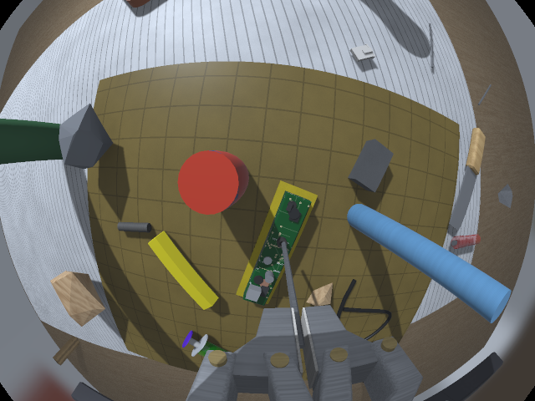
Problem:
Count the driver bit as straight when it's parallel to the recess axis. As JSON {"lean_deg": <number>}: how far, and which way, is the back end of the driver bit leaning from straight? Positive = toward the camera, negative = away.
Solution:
{"lean_deg": -2.3}

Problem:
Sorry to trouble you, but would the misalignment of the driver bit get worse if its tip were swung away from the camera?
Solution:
No

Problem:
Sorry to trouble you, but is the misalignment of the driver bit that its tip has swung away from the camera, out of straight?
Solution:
No

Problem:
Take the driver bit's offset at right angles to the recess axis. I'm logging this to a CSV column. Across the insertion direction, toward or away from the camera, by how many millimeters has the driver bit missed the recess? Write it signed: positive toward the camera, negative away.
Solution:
3

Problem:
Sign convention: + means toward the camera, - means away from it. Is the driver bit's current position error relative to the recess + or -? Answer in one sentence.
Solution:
The error is +.

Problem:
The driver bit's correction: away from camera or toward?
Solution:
Away from the camera.
